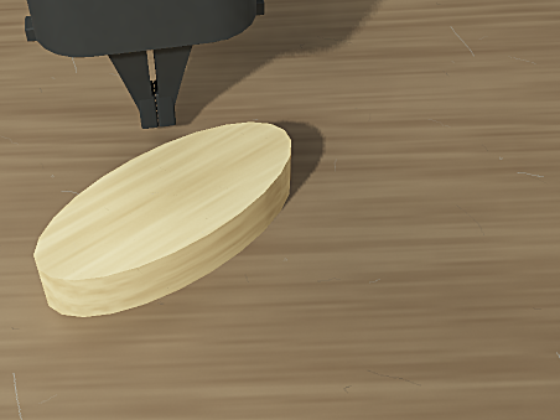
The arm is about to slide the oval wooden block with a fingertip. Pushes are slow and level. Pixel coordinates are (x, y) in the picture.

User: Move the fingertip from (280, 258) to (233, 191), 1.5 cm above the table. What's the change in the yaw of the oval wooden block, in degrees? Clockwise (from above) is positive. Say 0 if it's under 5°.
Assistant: -22

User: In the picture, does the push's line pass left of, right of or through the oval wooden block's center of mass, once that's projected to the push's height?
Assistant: Right of it

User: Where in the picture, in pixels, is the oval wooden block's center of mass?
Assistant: (171, 214)

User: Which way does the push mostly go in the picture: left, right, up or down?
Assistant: up
